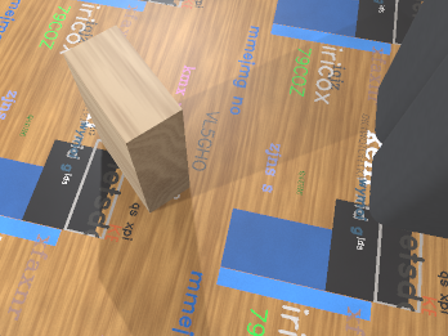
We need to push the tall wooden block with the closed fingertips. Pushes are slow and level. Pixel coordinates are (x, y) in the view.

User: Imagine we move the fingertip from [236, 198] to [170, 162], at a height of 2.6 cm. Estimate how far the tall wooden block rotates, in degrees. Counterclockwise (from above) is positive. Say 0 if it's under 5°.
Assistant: 0

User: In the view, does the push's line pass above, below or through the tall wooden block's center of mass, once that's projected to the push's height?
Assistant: Through it

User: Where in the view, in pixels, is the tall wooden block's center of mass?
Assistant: [134, 128]

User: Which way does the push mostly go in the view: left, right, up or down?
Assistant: left
